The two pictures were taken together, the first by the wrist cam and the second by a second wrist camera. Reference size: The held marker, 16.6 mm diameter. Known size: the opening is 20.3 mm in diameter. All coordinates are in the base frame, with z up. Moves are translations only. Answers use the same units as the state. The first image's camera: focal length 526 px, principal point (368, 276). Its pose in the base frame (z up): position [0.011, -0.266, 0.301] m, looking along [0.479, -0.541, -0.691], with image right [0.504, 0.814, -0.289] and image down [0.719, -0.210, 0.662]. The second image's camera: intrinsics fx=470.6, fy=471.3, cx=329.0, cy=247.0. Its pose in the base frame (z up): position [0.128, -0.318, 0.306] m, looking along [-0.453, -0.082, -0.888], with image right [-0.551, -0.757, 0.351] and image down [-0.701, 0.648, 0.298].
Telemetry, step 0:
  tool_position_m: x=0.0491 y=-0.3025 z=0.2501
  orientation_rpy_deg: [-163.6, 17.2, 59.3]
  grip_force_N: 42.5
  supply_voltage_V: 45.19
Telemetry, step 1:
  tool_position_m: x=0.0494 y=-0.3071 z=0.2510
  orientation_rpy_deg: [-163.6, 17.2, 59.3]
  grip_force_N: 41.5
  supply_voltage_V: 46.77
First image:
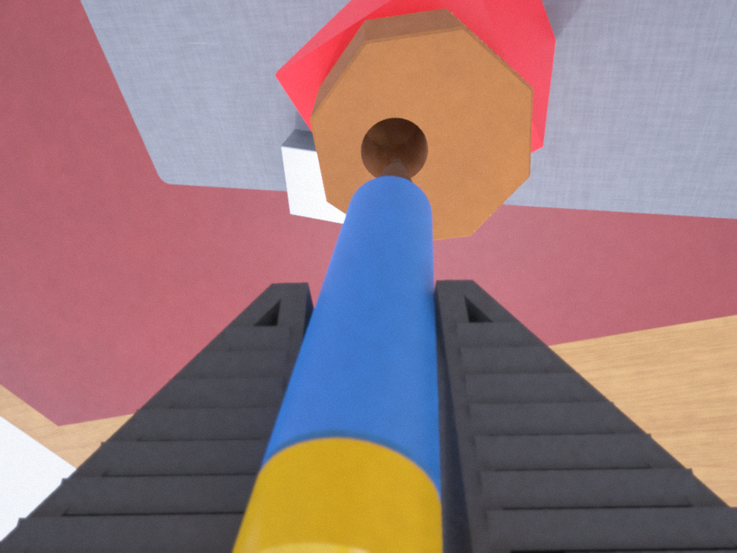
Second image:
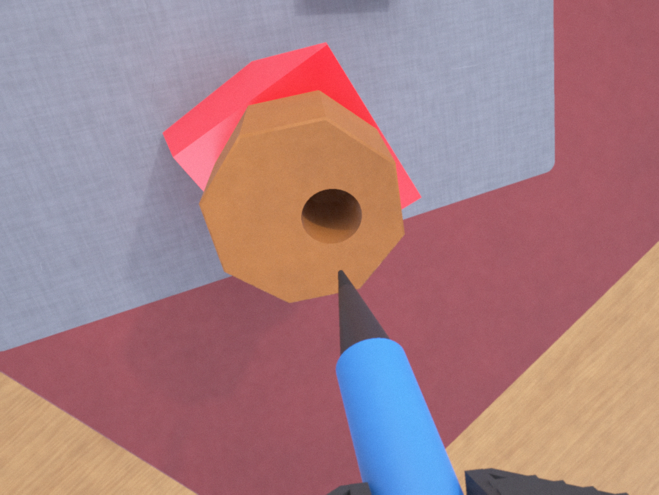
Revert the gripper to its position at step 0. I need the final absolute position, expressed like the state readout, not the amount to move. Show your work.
Now at x=0.0494 y=-0.3071 z=0.2510
Move by x=-0.0003 y=0.0046 z=-0.0009
x: 0.0494 - 0.0003 = 0.0491
y: -0.3071 + 0.0046 = -0.3025
z: 0.2510 - 0.0009 = 0.2501
Answer: x=0.0491 y=-0.3025 z=0.2501
